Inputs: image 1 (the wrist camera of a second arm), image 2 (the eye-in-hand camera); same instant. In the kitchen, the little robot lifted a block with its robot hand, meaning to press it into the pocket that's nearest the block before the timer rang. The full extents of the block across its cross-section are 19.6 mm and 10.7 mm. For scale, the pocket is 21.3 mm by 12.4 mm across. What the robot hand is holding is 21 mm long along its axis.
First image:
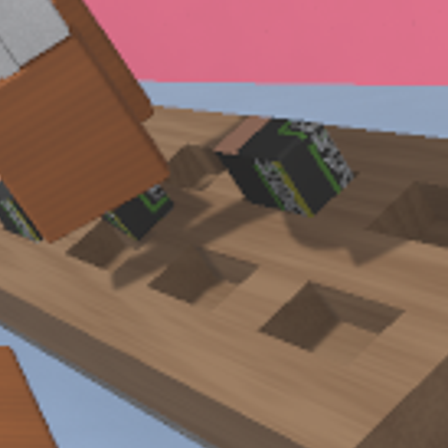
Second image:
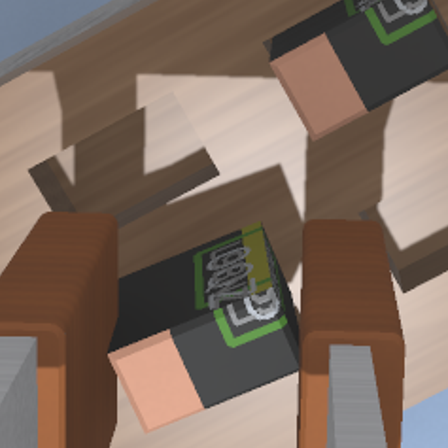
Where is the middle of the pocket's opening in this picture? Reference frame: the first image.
(108, 243)
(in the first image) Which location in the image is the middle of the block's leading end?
(135, 211)
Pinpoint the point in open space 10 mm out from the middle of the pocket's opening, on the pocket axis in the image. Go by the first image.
(82, 207)
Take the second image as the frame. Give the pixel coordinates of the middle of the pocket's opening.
(221, 337)
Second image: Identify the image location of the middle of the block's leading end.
(204, 283)
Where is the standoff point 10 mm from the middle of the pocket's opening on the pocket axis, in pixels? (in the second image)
(215, 370)
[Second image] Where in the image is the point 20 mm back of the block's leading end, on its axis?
(208, 358)
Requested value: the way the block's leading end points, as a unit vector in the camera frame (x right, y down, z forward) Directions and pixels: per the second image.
[-0.10, -0.22, 0.97]
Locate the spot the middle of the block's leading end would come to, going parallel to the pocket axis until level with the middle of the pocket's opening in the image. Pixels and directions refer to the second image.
(205, 277)
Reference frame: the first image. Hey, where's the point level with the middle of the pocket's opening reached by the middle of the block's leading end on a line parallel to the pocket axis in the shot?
(141, 220)
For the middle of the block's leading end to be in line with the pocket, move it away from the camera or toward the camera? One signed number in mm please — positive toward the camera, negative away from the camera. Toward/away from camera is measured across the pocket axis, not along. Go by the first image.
0.4
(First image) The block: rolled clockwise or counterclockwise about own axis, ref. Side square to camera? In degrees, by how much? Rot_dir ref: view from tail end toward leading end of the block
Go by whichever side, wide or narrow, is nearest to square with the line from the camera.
counterclockwise, 9.9°
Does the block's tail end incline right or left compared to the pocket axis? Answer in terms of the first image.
left
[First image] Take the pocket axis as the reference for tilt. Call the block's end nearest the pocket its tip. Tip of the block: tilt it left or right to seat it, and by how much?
Left by 4.4°
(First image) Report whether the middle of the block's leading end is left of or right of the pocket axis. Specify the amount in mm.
right, 8.4 mm
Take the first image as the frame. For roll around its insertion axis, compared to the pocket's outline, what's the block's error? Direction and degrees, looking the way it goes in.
Clockwise 7.2°
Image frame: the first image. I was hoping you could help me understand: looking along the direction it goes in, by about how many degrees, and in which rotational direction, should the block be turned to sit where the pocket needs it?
7.2° counterclockwise
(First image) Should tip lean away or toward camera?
toward
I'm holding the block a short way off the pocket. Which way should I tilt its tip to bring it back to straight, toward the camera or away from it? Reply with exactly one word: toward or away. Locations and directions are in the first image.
toward
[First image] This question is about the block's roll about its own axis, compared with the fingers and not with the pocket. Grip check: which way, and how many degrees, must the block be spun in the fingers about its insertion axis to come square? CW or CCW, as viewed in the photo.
CW 23.0°
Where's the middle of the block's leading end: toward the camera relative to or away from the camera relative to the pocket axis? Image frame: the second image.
toward
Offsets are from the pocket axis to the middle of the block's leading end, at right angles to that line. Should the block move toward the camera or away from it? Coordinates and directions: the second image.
away
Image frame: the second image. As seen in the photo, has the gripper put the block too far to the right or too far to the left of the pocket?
It has put it too far to the left.
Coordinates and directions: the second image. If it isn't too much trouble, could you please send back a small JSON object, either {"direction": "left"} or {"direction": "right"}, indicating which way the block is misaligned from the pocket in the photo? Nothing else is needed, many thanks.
{"direction": "left"}
